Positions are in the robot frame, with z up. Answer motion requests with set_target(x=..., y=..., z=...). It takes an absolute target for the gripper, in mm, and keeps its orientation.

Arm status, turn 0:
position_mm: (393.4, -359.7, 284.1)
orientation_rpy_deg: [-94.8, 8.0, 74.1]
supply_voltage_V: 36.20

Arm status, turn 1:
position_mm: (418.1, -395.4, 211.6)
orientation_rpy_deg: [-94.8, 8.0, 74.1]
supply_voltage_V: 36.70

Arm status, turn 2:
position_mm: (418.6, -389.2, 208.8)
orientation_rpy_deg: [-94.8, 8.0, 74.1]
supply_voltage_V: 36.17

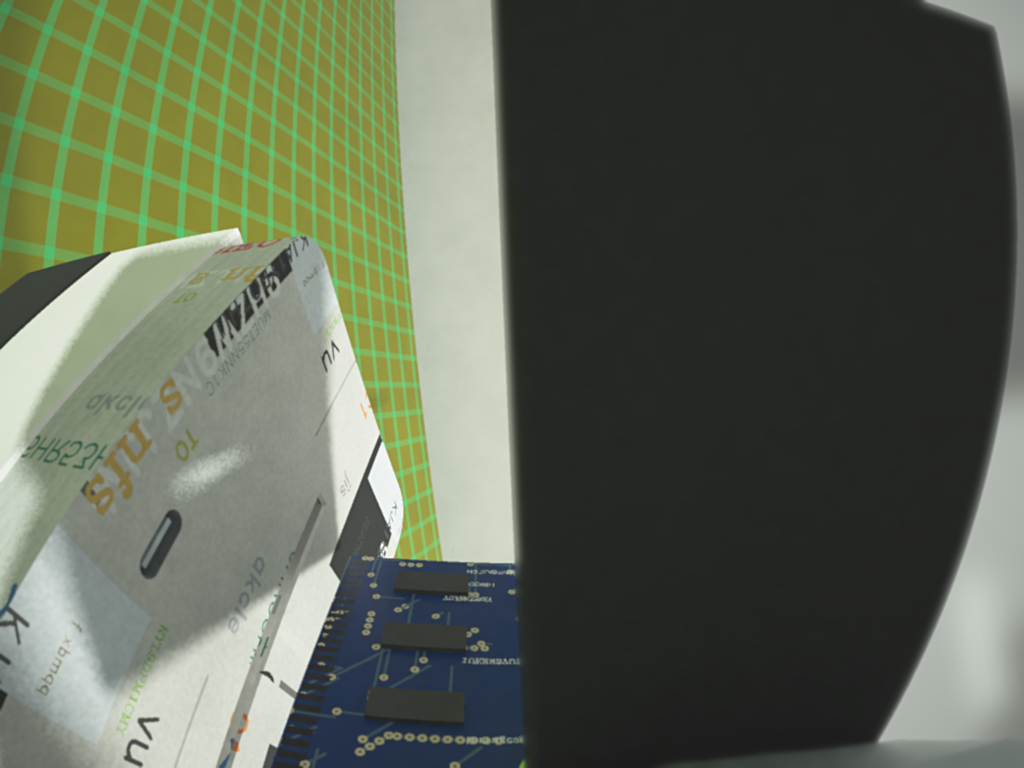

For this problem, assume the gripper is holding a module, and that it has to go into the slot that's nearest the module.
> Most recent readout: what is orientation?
[-94.8, 8.0, 74.1]
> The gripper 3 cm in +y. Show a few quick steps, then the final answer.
Now at (418.6, -389.2, 208.8)
Move by (0.0, 30.0, 0.0)
x: 418.6 + 0.0 = 418.6
y: -389.2 + 30.0 = -359.2
z: 208.8 + 0.0 = 208.8
Answer: set_target(x=418.6, y=-359.2, z=208.8)
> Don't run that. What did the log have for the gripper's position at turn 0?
(393.4, -359.7, 284.1)
